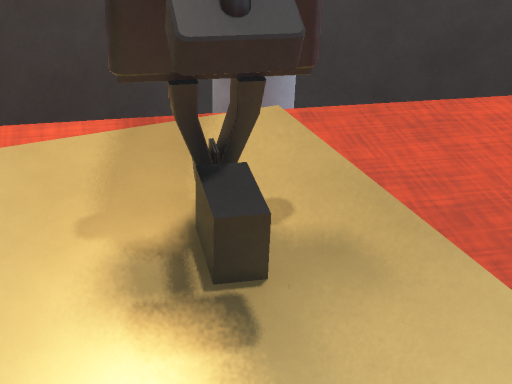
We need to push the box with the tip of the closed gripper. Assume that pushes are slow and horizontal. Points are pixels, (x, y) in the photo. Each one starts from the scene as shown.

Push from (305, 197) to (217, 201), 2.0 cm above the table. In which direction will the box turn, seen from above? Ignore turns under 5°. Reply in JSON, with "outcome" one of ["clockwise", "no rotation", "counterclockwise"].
{"outcome": "counterclockwise"}

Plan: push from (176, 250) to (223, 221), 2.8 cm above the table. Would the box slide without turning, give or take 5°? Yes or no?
No
